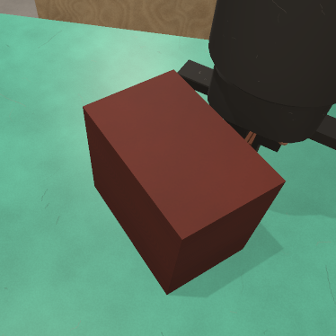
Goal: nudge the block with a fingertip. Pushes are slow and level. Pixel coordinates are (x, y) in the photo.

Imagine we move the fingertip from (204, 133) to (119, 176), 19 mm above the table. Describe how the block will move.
It slides, and turns counterclockwise by about 45° (seen from above).
